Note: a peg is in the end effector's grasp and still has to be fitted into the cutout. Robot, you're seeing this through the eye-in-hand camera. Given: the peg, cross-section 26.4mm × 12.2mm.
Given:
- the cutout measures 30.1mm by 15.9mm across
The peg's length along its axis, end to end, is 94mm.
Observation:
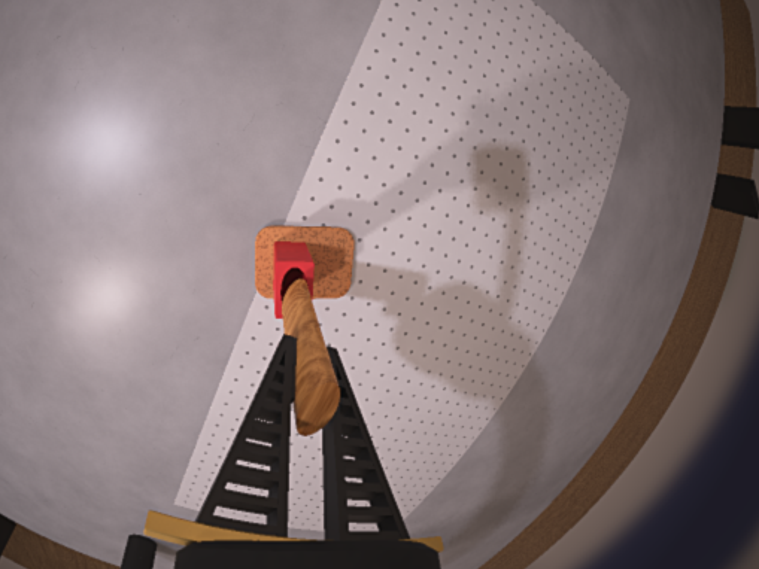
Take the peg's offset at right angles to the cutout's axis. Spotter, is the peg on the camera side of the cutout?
No

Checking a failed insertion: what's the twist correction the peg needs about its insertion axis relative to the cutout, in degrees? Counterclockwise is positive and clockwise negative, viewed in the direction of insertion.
19°

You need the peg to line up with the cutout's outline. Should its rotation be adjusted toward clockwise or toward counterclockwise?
It should be adjusted toward counterclockwise.

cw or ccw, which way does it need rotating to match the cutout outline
ccw
